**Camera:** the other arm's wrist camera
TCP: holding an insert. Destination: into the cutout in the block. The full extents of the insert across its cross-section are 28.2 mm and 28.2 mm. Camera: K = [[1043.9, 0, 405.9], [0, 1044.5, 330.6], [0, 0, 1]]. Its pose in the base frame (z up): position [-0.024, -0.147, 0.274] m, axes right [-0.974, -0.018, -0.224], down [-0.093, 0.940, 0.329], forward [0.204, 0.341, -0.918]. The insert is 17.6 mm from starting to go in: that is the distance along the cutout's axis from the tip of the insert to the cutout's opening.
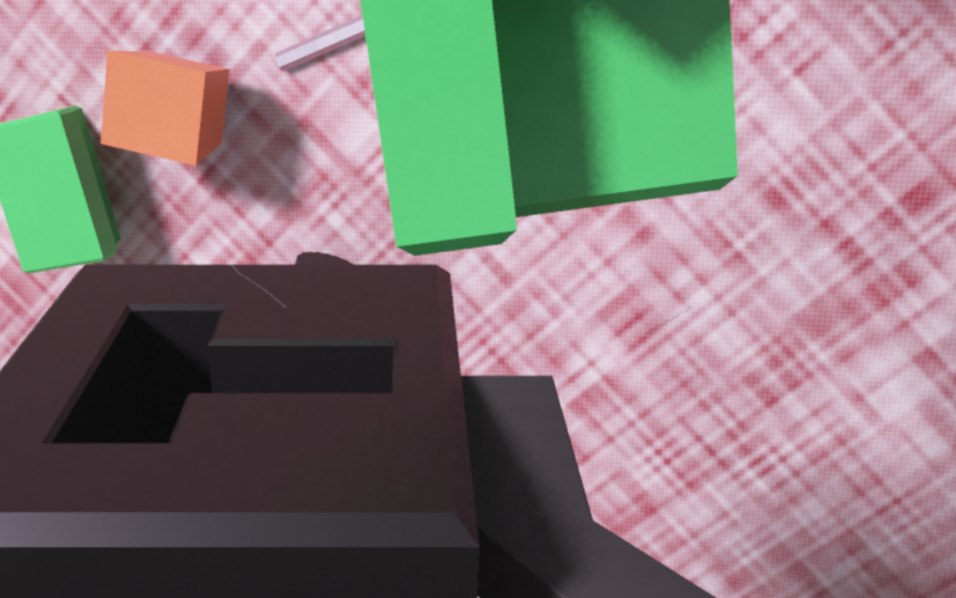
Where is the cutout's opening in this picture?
(244,364)
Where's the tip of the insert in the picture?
(560,202)
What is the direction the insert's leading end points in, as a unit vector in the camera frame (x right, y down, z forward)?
[0.14, 0.95, 0.29]
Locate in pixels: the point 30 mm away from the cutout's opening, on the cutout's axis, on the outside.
(221,51)
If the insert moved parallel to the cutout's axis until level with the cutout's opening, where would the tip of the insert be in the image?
(548,381)
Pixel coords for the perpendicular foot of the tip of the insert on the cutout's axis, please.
(231,190)
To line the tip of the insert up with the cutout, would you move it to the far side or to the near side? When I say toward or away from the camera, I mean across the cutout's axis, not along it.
far side
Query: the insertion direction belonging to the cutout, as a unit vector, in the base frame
[0.00, 1.00, -0.08]
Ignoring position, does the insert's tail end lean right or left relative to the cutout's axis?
left
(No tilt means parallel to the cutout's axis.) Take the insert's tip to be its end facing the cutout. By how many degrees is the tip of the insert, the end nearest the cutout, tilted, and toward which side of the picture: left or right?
7.9° to the right
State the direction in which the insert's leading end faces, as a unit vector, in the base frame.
[-0.16, 0.99, 0.01]
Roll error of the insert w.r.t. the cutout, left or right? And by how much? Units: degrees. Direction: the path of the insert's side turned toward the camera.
0.0°
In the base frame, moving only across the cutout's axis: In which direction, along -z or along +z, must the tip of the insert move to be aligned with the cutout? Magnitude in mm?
+z, 3.0 mm
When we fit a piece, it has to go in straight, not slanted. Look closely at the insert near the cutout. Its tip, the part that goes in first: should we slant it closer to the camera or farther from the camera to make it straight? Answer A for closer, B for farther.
B
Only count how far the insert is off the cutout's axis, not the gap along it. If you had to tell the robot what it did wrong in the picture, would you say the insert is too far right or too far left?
I'd say it's too far right.
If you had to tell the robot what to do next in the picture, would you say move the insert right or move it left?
I'd say move it left.
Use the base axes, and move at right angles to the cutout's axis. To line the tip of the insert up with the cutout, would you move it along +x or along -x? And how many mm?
+x, 29.5 mm
